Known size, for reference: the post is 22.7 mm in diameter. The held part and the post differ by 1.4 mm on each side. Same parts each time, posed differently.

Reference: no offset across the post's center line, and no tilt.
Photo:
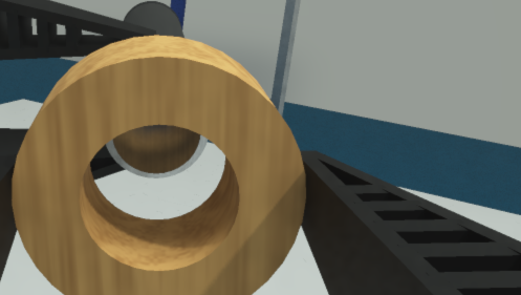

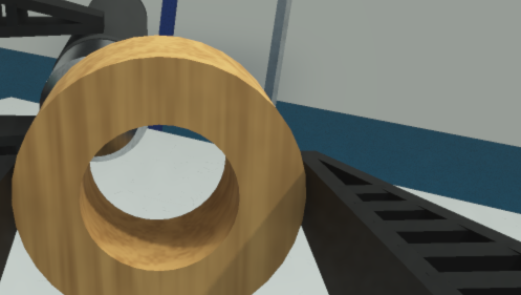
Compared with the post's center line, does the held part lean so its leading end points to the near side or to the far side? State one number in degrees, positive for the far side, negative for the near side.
0

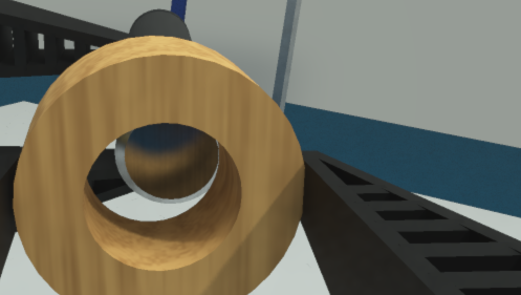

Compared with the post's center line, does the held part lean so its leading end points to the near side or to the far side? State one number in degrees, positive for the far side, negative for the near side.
+1
